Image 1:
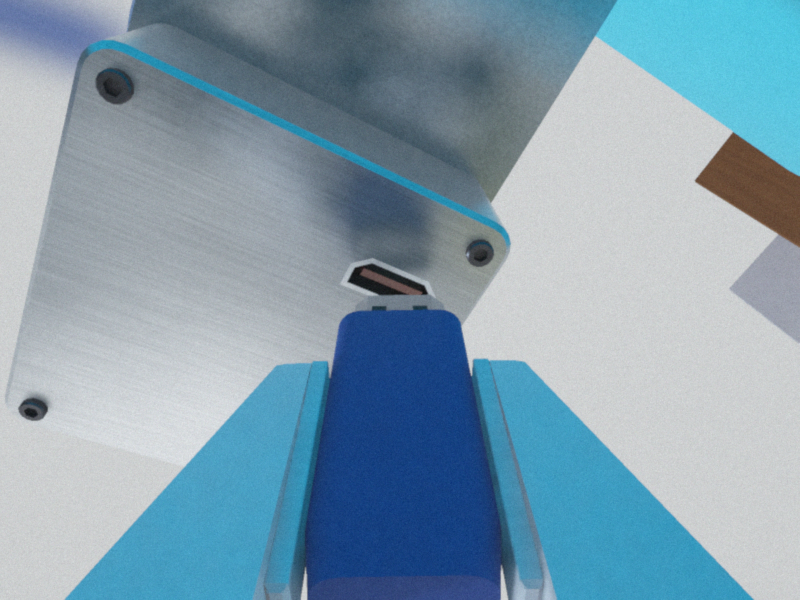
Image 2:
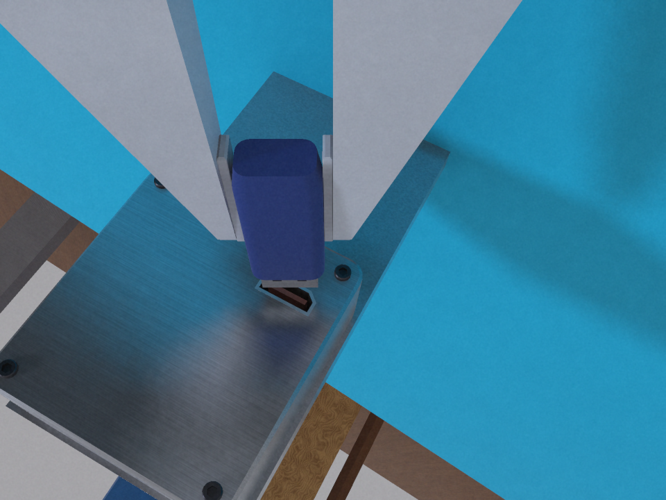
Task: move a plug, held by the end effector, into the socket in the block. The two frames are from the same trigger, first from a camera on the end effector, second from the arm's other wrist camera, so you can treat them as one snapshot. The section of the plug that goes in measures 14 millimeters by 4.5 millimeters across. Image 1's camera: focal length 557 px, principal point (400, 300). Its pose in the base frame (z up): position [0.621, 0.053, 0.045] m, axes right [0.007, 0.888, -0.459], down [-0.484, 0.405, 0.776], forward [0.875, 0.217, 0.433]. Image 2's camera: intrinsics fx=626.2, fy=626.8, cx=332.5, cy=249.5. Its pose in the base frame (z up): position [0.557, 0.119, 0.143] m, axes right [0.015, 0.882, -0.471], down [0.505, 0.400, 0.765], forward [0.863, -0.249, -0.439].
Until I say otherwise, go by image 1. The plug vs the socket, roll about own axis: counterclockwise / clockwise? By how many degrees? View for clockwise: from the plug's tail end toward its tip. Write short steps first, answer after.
Across its tip, its midline runs from (355, 307) to (443, 306)
Matched to the socket, that would run from (359, 289) to (438, 323)
So it's rolled about 28° counterclockwise
Answer: 28° counterclockwise

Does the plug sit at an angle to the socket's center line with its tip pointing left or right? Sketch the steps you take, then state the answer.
Tip at (399, 306)
30 mm back along its center line: (401, 440)
If it were straight, that would be at (418, 446)
The difference has a component of 15.6 px left
At about 8.87 px/mm, that's 15.6 / 8.87 = 1.8 mm
Its tail end leans asin(1.8 / 30) = 3° that way, so its tip points right
Answer: right

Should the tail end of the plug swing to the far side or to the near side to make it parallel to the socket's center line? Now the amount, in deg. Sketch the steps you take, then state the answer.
If it were straight, the plug would be seen about 32° from end-on
It's seen about 30° from end-on
Its tail end leans 32 - 30 = 2° to the near side, so its tip points to the far side
Answer: 2° to the far side

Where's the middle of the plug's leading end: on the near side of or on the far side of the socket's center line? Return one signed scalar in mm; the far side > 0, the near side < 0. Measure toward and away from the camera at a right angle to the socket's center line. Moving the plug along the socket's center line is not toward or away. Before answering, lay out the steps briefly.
Image 1: tip at (399, 306), socket at (392, 286)
Image 2: tip at (290, 279), socket at (287, 292)
Let g be the gap along the axis, d the offset away from image 1's camera, and s the offset to the right in image 1
s ≈ 0.8 mm
In image 1 it looks 3.4 mm out along the axis: 0.5 g + 0.87 d - 0.01 s = 3.4
In image 2 it looks 3.1 mm out along the axis: 0.41 g - 0.91 d + 0.05 s = 3.1
Solving: g = 7.1 mm, d = -0.2 mm
Answer: -0.2

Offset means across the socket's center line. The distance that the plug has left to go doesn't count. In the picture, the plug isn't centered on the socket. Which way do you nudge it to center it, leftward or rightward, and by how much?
Leftward, 0.8 mm

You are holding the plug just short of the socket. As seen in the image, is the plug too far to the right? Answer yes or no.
Yes
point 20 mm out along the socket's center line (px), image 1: (400, 357)
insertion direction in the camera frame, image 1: [-0.07, -0.52, 0.85]
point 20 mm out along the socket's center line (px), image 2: (287, 257)
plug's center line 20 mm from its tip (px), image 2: (285, 239)
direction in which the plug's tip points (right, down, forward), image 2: [0.00, 0.50, 0.87]
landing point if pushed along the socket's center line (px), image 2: (290, 291)
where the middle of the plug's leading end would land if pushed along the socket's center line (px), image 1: (396, 284)
